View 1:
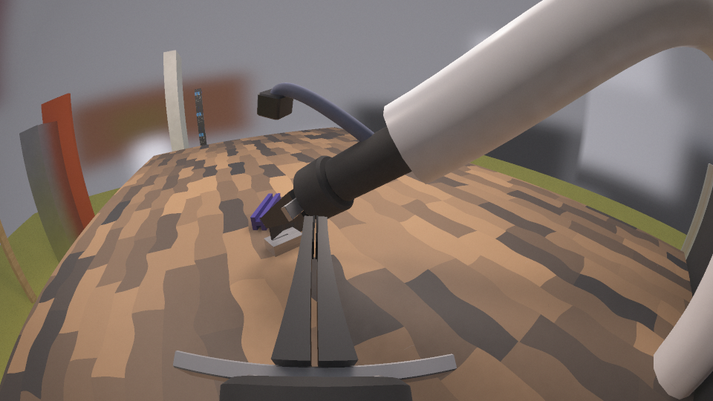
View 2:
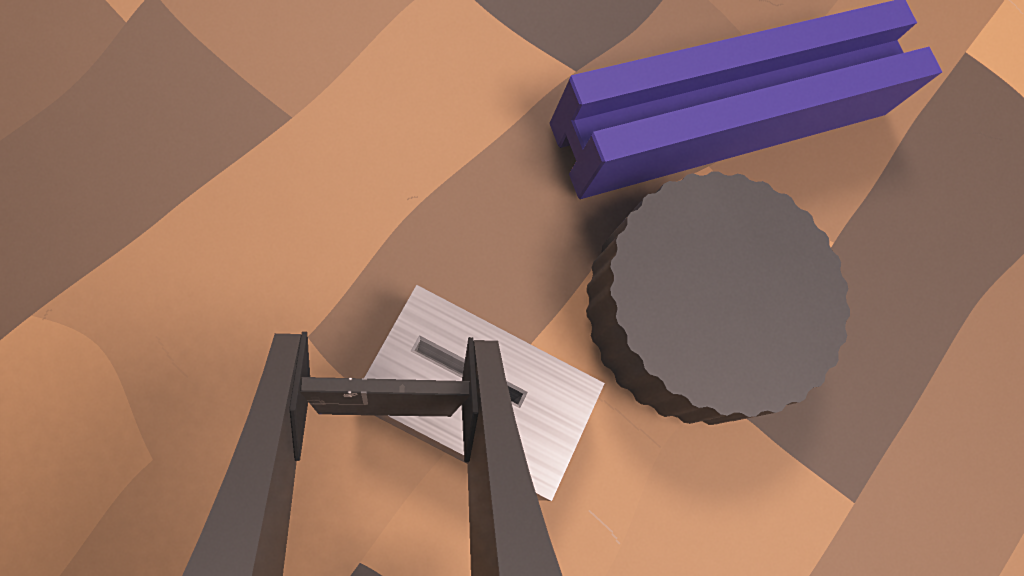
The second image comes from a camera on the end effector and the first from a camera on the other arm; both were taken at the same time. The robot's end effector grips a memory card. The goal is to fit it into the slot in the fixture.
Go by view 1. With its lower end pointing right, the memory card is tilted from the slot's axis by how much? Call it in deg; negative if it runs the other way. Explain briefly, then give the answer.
Lower end at (277, 235)
10 mm back along its center line: (276, 227)
If it were straight, that would be at (276, 227)
The difference has a component of 0.0 px right
At about 0.83 px/mm, that's 0.0 / 0.83 = 0.0 mm
Its rear end leans asin(0.0 / 10) = 0° that way
=> 0
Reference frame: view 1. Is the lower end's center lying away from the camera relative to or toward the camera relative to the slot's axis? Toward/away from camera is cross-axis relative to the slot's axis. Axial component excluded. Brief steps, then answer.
Lower end at (277, 235), slot at (280, 236)
Gap along the axis ≈ 13.9 mm
Pushed straight in, it lands at (279, 244)
Its miss has a component of 7.8 px toward the camera
Scale that way ≈ 0.4 px/mm
Offset = 7.8 / 0.4 = 19.5 mm
=> toward
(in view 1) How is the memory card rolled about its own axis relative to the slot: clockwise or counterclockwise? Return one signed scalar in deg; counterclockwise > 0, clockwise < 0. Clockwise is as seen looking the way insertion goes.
26
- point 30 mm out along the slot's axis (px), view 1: (276, 216)
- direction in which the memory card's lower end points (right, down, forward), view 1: [0.01, 0.92, 0.39]
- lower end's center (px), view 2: (385, 410)
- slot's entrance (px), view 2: (469, 371)
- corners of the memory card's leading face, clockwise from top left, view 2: (319, 402), (450, 405), (450, 416), (318, 414)
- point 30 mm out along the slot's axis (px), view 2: (489, 344)
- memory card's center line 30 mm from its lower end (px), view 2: (386, 388)
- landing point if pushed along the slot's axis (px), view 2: (385, 417)
